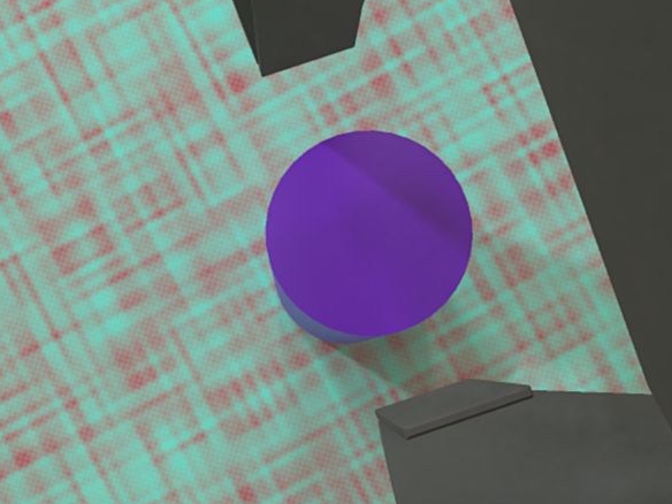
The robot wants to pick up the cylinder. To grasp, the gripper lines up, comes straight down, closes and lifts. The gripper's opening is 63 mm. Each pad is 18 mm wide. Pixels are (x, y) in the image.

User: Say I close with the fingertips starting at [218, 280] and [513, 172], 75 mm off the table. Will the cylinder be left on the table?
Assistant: Yes
